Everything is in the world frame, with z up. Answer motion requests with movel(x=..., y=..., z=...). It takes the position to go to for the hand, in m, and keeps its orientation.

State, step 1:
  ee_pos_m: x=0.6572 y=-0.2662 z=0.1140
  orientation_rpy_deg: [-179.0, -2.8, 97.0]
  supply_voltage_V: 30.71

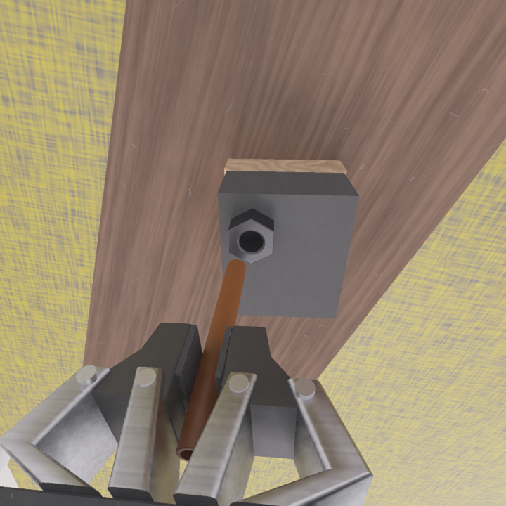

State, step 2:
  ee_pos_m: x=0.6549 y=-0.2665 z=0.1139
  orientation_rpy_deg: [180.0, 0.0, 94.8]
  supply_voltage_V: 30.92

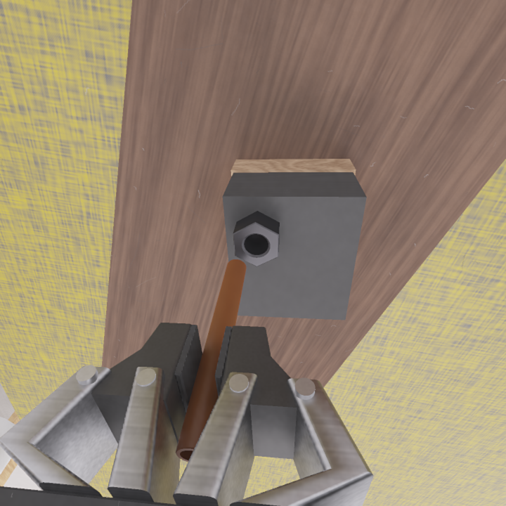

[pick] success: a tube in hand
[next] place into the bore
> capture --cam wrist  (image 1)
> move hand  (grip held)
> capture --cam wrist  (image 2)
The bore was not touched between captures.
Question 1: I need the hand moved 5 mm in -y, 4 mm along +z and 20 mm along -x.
movel(x=0.6349, y=-0.2715, z=0.1179)
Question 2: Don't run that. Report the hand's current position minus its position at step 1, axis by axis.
x=-0.0023 y=-0.0003 z=-0.0001
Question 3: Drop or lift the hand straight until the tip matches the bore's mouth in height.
movel(x=0.6549, y=-0.2665, z=0.1083)
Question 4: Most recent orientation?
[180.0, 0.0, 94.8]
